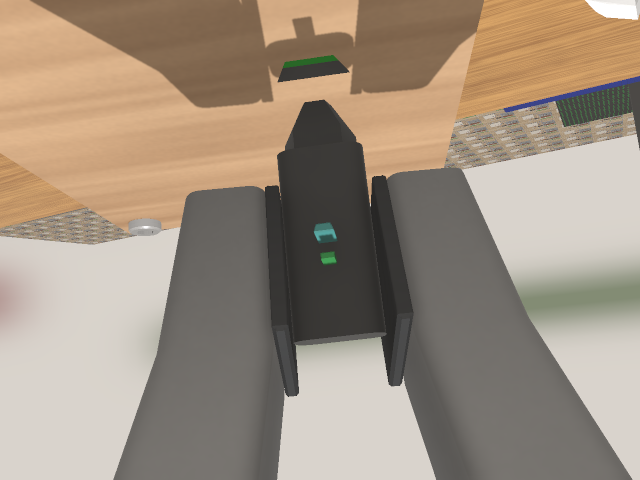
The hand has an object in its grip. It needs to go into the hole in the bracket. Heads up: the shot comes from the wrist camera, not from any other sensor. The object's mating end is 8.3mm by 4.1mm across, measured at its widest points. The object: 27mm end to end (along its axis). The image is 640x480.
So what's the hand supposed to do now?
It's lined up and straight, so push it straight in.
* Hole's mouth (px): (311,68)
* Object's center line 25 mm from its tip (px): (338,322)
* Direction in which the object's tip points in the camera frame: [-0.10, -0.96, 0.25]
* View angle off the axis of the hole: 60.4°
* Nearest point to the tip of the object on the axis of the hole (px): (315,104)
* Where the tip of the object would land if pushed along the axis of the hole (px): (311,68)
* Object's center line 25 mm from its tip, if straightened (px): (337,322)
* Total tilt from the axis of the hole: 0.3°
